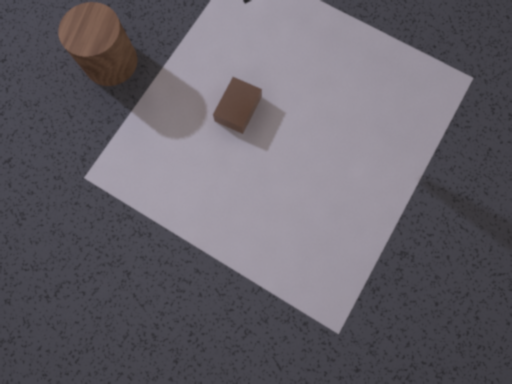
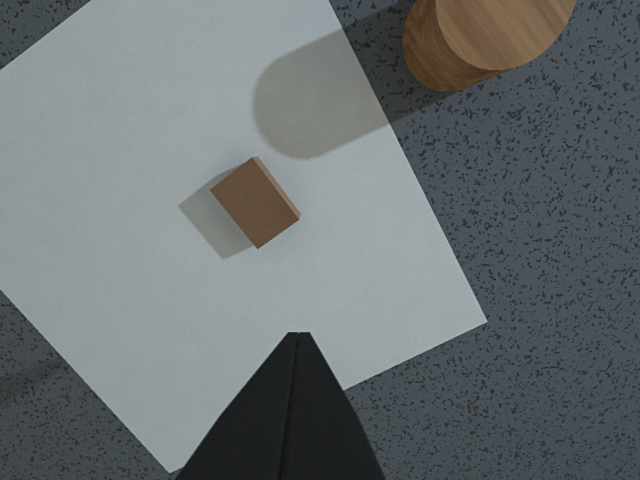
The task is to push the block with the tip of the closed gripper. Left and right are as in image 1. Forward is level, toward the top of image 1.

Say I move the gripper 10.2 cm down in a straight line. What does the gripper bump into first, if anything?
Nothing
